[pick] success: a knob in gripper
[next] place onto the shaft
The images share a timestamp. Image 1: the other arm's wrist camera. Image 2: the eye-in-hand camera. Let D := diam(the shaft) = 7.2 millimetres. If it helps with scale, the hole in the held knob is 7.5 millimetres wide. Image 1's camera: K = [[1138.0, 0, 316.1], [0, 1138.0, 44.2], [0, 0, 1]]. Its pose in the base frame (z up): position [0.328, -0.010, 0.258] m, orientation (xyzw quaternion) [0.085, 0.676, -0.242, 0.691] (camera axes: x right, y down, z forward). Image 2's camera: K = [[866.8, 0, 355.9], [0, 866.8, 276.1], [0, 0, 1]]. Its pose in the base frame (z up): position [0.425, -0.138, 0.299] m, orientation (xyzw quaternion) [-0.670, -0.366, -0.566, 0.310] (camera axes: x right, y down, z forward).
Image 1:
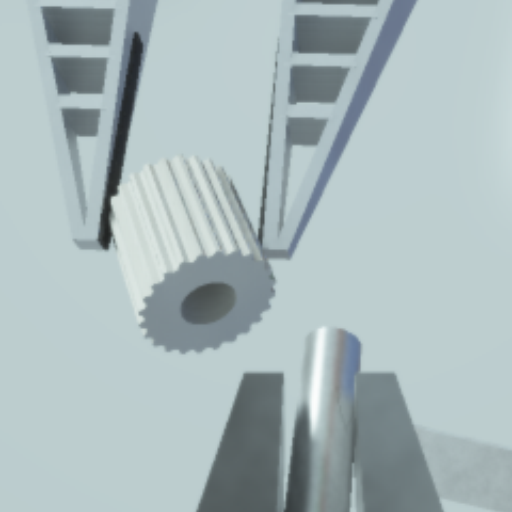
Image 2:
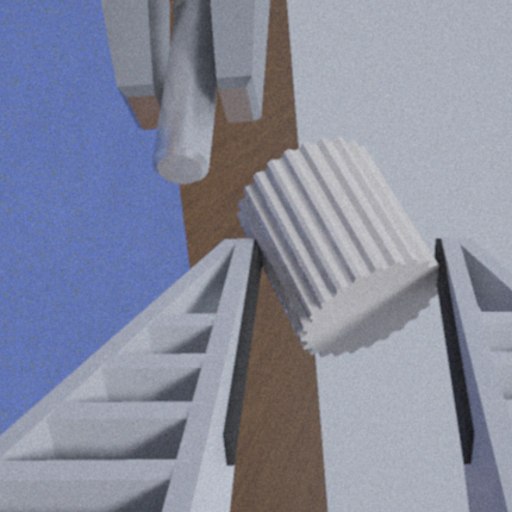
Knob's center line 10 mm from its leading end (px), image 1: [188, 250]
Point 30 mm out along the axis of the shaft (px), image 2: [152, 380]
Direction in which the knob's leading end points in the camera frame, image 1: [0.35, 0.55, -0.76]

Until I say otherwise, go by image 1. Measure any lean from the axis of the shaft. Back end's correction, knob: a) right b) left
a

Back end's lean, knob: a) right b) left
b

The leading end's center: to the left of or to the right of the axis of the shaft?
Left
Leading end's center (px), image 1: [208, 303]
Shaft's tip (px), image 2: [179, 169]

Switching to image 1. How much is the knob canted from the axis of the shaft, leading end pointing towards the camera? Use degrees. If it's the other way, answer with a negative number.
6

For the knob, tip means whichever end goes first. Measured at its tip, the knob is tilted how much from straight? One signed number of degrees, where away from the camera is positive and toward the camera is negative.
-6°
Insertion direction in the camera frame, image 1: [-0.09, 0.62, -0.78]
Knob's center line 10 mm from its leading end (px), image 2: [339, 251]
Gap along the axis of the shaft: 4.1 mm
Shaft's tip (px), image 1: [333, 340]
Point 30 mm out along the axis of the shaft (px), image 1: [349, 170]
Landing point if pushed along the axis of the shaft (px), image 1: [203, 329]
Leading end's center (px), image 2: [305, 190]
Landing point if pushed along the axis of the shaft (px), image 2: [306, 165]

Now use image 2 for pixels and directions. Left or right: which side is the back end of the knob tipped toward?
Right

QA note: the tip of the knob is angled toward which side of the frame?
Left
